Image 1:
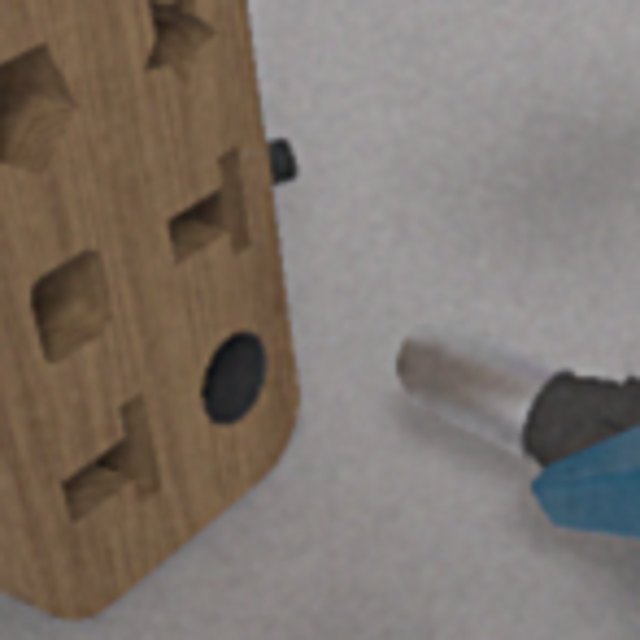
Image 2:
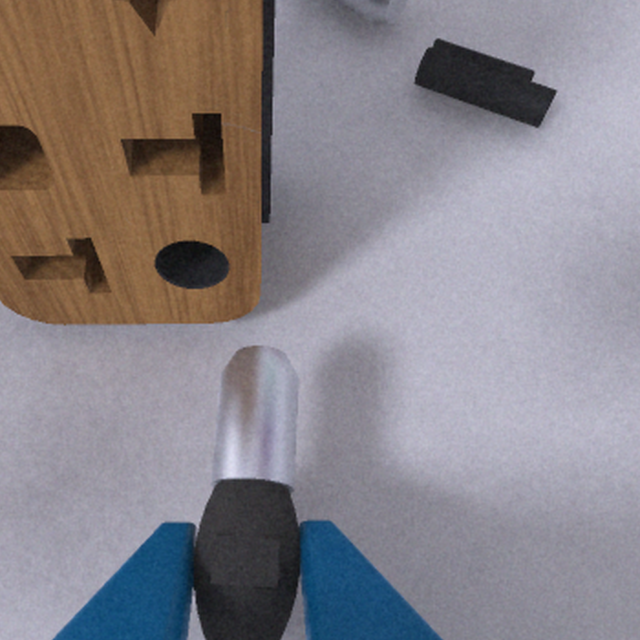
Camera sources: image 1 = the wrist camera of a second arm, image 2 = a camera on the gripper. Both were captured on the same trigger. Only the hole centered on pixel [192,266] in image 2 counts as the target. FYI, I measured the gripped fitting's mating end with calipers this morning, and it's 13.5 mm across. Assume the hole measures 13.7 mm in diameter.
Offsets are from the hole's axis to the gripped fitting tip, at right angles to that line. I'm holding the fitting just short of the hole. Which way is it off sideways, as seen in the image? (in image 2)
Right.
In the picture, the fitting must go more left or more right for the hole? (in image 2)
More left
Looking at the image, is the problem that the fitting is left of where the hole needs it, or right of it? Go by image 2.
It's right of it.
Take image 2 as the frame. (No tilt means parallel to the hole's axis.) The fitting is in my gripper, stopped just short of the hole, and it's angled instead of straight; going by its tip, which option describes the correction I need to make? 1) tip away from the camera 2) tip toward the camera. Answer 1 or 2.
1
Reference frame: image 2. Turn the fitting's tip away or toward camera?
away
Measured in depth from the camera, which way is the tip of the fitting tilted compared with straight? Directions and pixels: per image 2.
Toward the camera
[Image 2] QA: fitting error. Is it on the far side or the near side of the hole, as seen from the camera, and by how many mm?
Near side, 5 mm
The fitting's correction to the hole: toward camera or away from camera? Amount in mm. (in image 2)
Away from camera, 5 mm.
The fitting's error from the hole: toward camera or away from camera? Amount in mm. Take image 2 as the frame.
Toward camera, 5 mm.
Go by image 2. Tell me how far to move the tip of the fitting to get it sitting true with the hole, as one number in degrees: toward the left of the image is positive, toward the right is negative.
4°
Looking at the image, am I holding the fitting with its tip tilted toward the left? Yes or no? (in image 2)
No
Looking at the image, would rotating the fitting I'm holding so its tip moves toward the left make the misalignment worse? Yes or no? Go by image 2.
No
